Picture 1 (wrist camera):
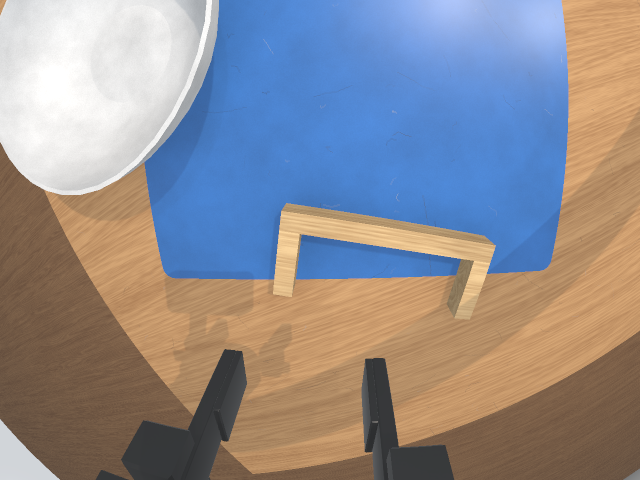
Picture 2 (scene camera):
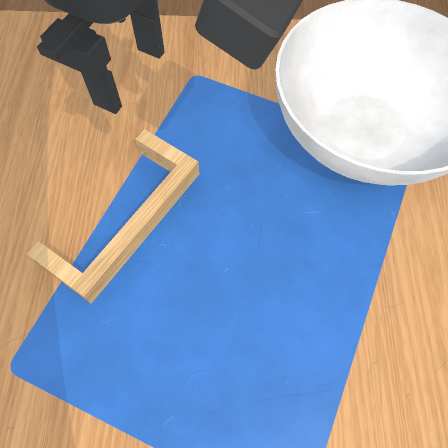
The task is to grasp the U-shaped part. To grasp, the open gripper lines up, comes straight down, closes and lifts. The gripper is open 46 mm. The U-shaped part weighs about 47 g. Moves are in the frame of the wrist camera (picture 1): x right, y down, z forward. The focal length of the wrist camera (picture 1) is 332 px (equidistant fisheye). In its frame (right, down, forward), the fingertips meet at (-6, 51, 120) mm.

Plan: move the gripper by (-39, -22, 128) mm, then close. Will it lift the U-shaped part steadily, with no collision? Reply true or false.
false

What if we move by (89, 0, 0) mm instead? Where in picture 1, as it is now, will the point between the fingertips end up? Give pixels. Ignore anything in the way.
(511, 357)

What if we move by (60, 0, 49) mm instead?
(418, 333)

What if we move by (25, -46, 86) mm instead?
(350, 248)

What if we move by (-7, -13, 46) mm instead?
(294, 314)

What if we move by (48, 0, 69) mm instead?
(389, 325)

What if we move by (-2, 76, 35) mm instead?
(305, 467)

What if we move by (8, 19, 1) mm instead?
(324, 413)

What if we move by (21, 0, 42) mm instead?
(348, 340)
